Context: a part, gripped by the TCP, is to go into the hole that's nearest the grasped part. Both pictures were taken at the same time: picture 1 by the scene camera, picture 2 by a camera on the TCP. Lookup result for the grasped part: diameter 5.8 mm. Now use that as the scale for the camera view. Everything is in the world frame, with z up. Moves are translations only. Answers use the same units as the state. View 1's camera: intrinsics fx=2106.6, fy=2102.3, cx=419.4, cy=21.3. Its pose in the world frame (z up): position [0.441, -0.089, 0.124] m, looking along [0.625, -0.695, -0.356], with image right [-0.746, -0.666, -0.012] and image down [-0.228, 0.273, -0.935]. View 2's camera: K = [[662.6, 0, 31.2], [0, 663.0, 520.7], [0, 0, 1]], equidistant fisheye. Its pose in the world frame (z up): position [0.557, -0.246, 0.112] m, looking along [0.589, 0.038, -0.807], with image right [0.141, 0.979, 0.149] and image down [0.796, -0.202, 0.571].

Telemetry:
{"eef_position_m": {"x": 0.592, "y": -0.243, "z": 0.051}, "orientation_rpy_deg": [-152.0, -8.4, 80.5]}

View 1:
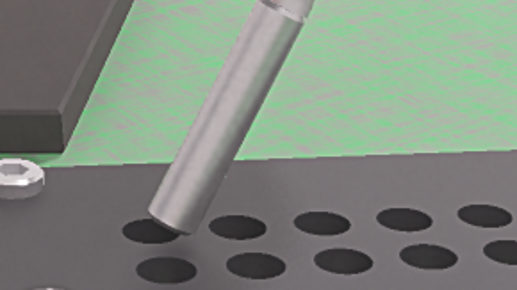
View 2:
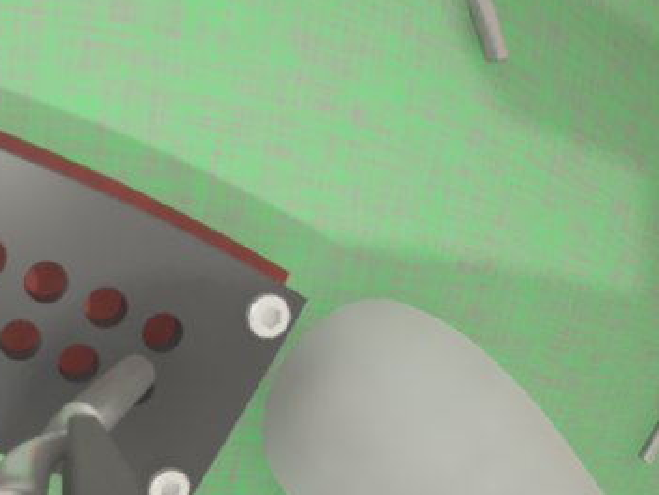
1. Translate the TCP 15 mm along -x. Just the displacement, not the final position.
{"x": -0.015, "y": 0.000, "z": 0.000}
